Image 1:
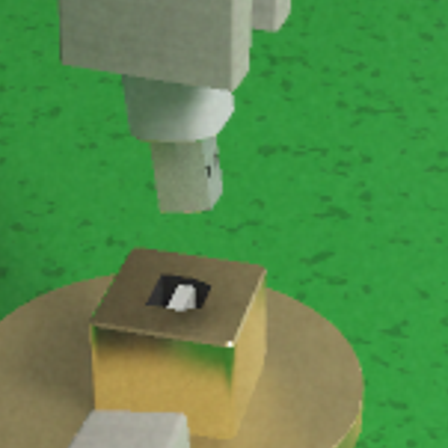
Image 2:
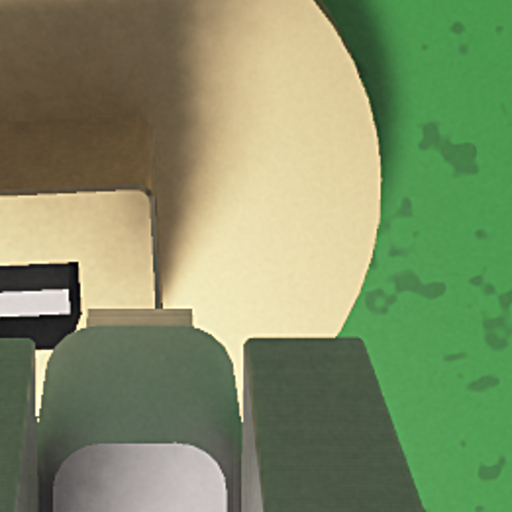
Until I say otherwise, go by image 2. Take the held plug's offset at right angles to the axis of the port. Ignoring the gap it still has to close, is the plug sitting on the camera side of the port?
Yes

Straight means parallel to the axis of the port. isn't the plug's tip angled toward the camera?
no

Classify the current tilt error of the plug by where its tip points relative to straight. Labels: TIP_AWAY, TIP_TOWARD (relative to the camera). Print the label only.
TIP_AWAY

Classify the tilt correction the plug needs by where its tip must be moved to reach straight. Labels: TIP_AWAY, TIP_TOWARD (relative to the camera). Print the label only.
TIP_TOWARD

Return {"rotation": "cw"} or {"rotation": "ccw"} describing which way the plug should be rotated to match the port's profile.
{"rotation": "ccw"}

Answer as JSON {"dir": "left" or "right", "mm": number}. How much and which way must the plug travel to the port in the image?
{"dir": "left", "mm": 9}

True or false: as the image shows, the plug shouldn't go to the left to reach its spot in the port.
False
